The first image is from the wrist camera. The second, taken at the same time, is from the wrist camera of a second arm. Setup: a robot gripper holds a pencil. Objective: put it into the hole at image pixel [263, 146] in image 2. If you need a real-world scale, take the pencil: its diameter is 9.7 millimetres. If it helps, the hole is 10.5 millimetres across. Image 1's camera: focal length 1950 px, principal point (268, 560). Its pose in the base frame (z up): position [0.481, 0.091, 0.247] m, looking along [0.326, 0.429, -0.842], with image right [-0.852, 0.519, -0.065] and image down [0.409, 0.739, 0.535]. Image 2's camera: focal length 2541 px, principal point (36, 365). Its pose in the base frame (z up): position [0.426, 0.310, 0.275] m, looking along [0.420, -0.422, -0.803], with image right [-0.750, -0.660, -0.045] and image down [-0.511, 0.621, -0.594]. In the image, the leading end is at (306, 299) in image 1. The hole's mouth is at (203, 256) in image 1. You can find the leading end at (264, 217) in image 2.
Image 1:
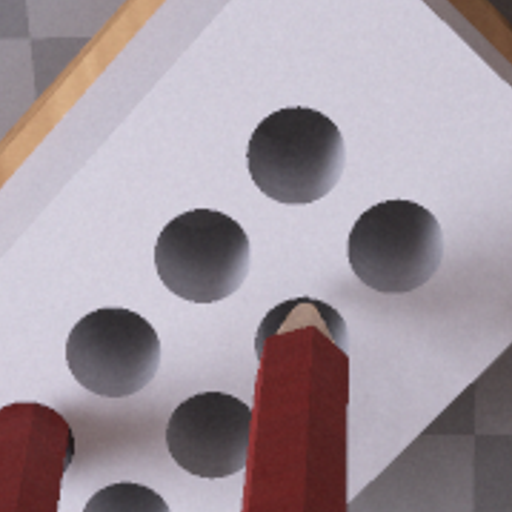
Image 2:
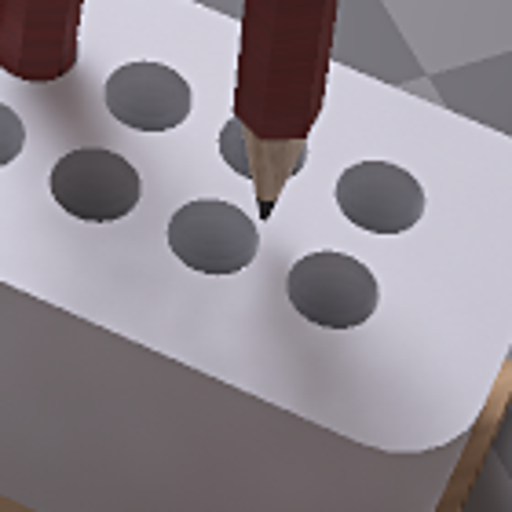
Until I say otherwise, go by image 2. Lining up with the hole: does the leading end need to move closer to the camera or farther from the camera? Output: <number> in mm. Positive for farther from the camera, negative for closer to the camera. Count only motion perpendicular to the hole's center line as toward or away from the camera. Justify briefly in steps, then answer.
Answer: Image 2: leading end at (264, 217), hole at (263, 146)
Image 1: leading end at (306, 299), hole at (203, 256)
Let g be the gap along the axis, d the offset away from image 2's camera, and s the offset to the right in image 2
s ≈ 2.4 mm
In image 2 it looks -7.6 mm out along the axis: 0.63 g + 0.78 d = -7.6
In image 1 it looks 4.9 mm out along the axis: 0.29 g - 0.53 d - 0.79 s = 4.9
Solving: g = 2.3 mm, d = -11.6 mm
Final answer: +11.6

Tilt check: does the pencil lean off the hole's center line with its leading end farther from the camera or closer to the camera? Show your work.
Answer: Leading end at (264, 217)
30 mm back along its center line: (287, 32)
If it were straight, that would be at (314, 45)
The difference has a component of 6.8 px farther from the camera
At about 7.4 px/mm, that's 6.8 / 7.4 = 0.9 mm
Its tail end leans asin(0.9 / 30) = 2° that way, so its leading end points closer to the camera
Final answer: Closer

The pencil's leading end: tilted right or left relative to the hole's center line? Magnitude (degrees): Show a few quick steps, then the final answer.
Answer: Leading end at (264, 217)
30 mm back along its center line: (287, 32)
If it were straight, that would be at (314, 45)
The difference has a component of 30.0 px left
At about 9.78 px/mm, that's 30.0 / 9.78 = 3.1 mm
Its tail end leans asin(3.1 / 30) = 6° that way, so its leading end points right
Final answer: Right, 6 degrees
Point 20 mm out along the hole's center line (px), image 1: (205, 316)
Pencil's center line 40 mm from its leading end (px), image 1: (295, 469)
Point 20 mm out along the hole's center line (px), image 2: (294, 34)
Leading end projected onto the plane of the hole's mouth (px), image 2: (261, 228)
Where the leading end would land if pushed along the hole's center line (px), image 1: (304, 293)
